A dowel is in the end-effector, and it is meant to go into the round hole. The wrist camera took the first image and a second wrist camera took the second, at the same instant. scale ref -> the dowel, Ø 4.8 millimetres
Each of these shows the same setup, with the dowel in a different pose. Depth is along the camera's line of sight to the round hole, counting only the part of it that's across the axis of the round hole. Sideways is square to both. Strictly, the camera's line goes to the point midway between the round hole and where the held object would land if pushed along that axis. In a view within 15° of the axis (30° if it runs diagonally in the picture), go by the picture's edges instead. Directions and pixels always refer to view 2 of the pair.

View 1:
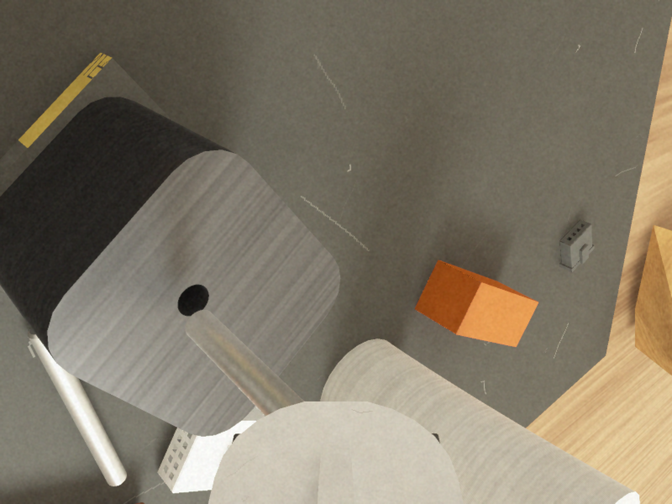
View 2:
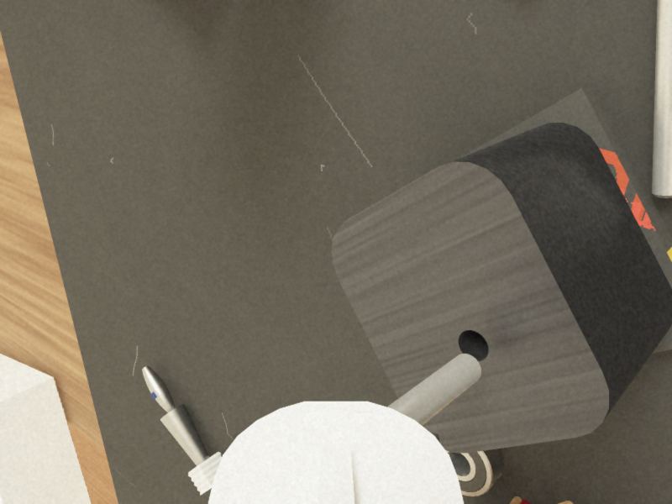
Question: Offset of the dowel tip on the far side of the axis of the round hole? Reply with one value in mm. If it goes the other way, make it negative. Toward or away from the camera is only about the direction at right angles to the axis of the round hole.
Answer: -1.3
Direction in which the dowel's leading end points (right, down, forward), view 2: [0.64, -0.25, 0.73]

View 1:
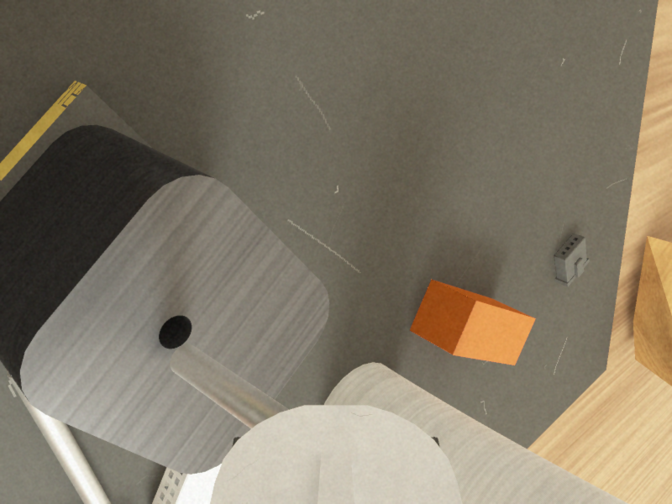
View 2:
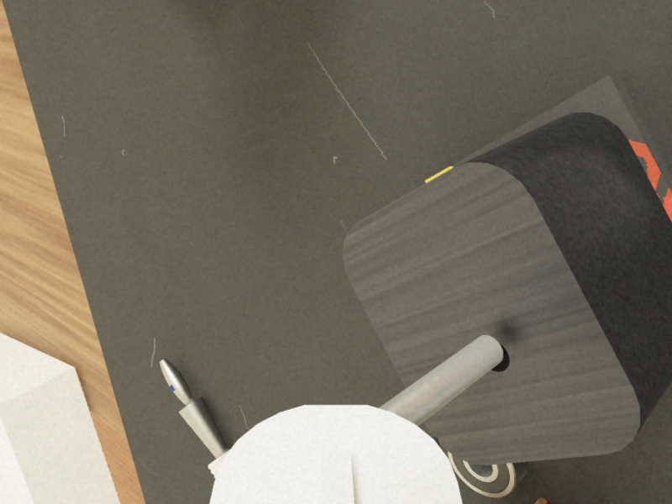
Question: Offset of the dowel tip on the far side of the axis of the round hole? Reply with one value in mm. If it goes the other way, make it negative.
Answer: -3.0
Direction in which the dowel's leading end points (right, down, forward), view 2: [0.72, -0.33, 0.61]

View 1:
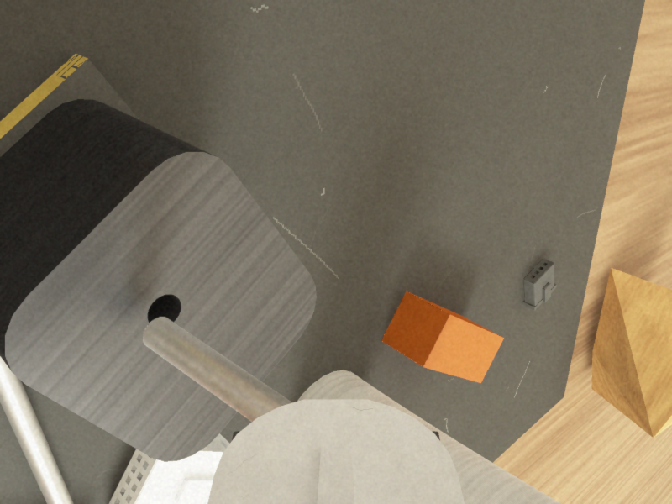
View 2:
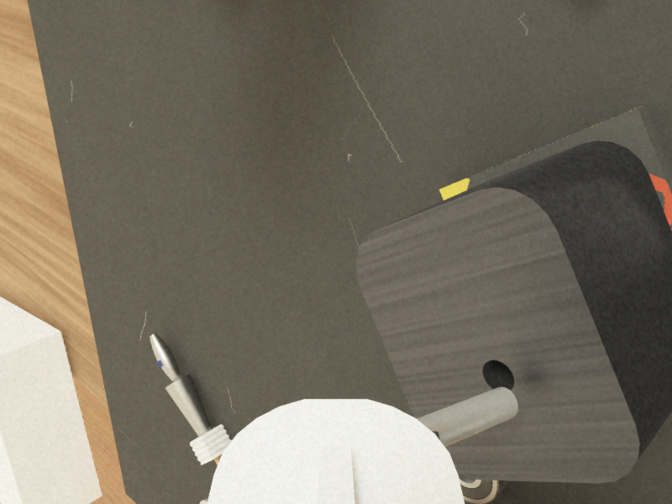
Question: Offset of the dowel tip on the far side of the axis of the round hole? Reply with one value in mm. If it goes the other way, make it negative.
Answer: -1.4
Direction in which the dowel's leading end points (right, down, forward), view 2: [0.79, -0.12, 0.60]

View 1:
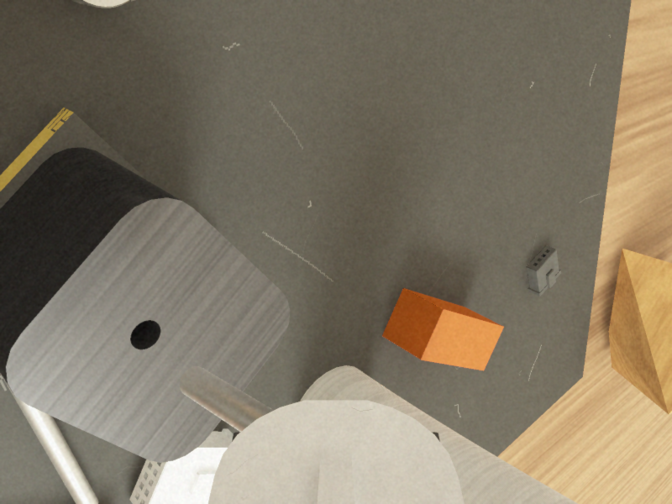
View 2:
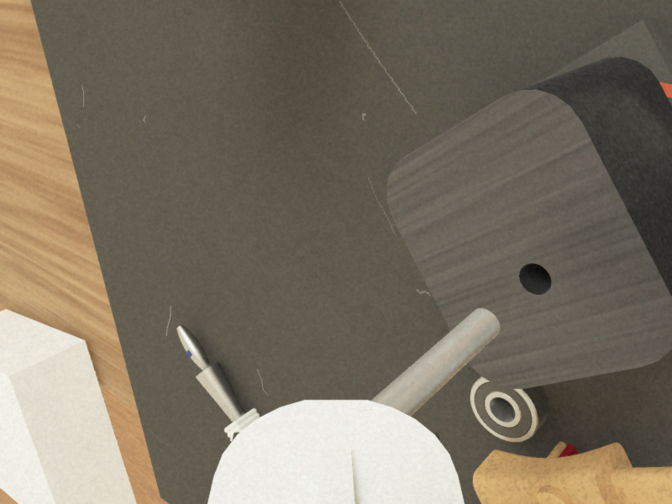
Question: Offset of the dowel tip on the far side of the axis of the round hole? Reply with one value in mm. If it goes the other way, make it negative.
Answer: -0.1
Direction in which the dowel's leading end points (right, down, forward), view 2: [0.69, -0.44, 0.57]

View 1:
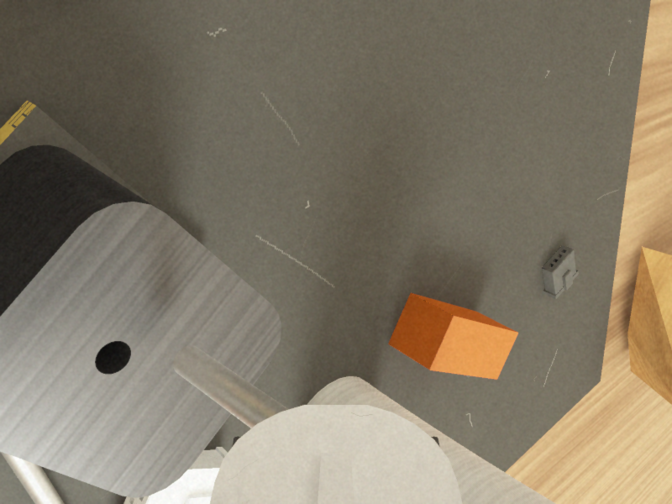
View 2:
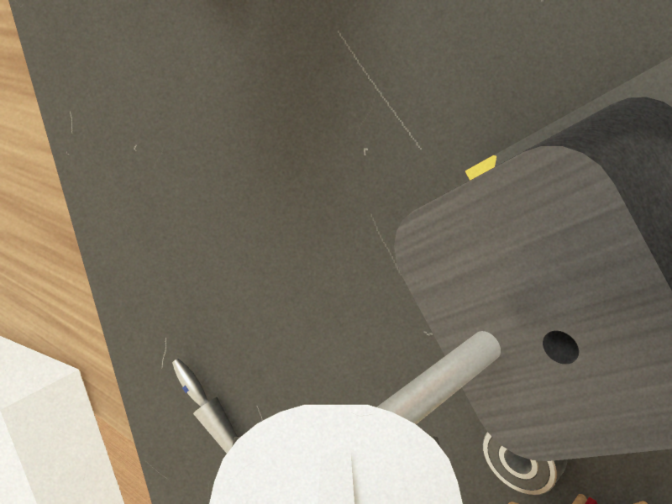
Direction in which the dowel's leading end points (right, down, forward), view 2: [0.71, -0.35, 0.62]
